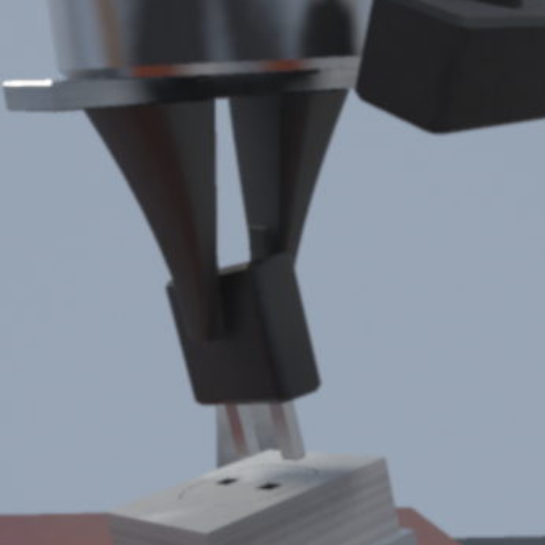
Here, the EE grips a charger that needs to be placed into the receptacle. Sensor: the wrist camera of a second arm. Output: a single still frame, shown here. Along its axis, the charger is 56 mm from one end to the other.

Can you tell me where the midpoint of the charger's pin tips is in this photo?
(271, 457)
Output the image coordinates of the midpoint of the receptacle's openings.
(247, 484)
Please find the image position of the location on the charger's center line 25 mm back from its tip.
(250, 375)
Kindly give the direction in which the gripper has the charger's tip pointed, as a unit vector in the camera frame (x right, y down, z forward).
[0.22, 0.95, 0.21]
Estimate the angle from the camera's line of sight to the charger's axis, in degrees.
77.4
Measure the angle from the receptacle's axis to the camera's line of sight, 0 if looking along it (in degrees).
76.6
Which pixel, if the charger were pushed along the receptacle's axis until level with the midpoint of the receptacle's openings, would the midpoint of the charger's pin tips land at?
(275, 476)
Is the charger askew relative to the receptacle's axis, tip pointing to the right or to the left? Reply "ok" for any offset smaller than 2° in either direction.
ok
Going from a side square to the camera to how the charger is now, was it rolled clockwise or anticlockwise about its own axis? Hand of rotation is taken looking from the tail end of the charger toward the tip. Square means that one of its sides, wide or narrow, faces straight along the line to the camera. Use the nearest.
anticlockwise
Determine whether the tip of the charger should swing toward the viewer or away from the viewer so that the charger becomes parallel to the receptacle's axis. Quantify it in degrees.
0.6° toward
